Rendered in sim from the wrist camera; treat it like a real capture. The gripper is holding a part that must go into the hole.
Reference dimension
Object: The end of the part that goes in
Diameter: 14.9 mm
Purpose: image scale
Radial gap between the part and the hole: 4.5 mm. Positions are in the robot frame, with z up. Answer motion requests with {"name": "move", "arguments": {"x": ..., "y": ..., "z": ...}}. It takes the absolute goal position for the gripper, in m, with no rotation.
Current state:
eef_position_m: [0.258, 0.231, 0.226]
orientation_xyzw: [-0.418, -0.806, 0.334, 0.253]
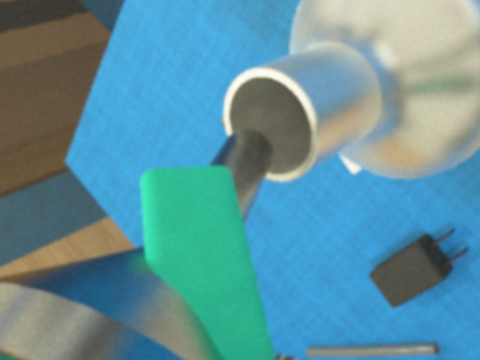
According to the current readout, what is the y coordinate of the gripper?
0.231
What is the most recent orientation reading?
[-0.418, -0.806, 0.334, 0.253]
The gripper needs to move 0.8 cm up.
{"name": "move", "arguments": {"x": 0.258, "y": 0.231, "z": 0.234}}
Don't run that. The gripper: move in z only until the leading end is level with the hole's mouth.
{"name": "move", "arguments": {"x": 0.258, "y": 0.231, "z": 0.224}}
